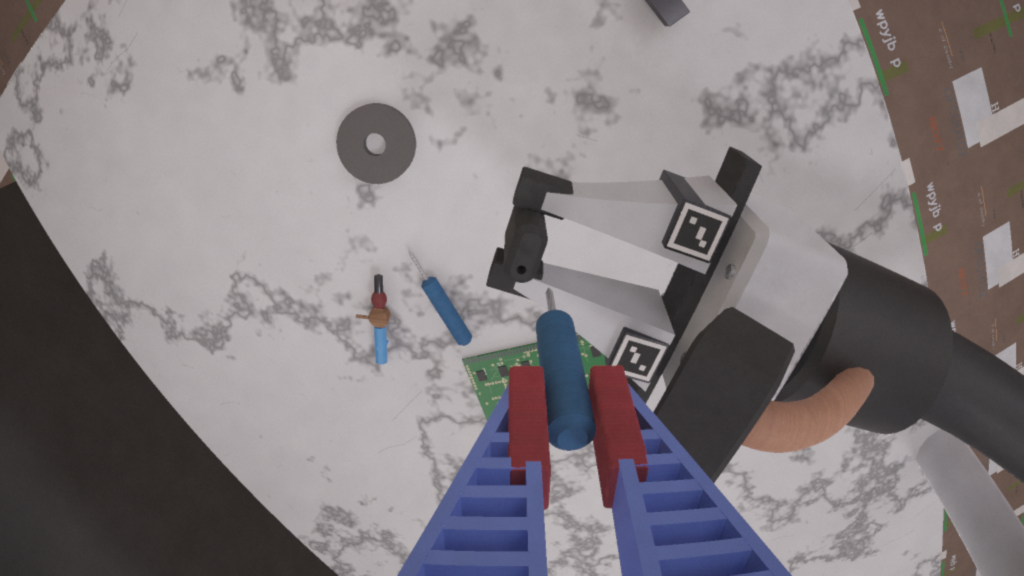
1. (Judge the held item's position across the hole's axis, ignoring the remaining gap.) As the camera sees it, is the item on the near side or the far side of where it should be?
the far side
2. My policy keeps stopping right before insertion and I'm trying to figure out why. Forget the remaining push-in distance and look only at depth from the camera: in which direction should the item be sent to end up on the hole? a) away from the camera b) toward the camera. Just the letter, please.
b
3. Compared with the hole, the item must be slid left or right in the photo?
Left
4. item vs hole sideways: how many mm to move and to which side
7.6 mm, left
